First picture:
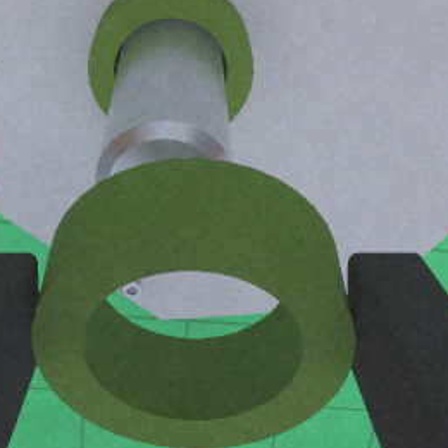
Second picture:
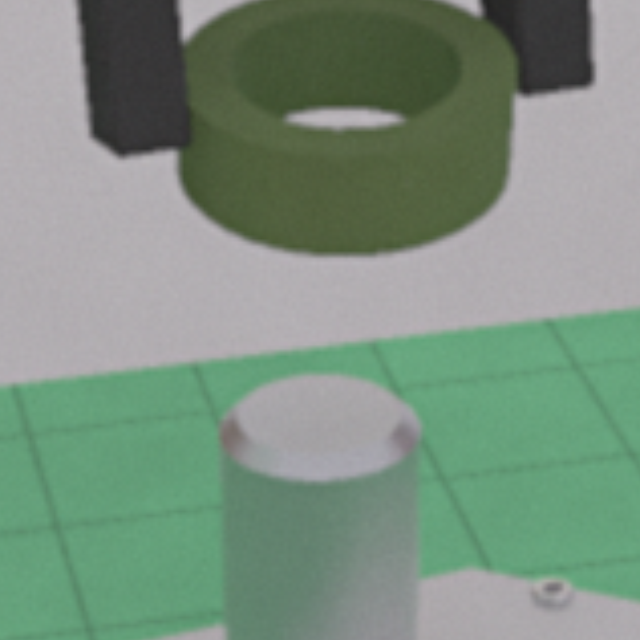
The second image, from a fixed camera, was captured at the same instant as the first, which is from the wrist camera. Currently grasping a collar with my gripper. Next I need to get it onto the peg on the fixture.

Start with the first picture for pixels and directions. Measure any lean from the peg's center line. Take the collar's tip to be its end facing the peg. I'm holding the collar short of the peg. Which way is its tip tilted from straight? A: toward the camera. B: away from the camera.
A
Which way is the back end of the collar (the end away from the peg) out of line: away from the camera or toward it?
Away from the camera
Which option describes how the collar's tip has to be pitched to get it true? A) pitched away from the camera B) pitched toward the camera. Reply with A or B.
A
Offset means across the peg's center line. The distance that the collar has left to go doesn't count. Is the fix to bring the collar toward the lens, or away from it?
Away from the lens, 5 mm.
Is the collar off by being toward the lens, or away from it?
Toward the lens, 5 mm.
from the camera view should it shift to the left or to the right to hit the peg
to the left
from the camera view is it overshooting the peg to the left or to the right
to the right
